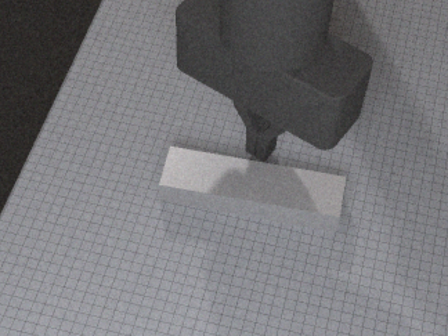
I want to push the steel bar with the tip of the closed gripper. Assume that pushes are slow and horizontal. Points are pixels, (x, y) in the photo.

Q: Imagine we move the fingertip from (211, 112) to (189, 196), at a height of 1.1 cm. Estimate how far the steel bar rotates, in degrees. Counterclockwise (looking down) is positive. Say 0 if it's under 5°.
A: 32
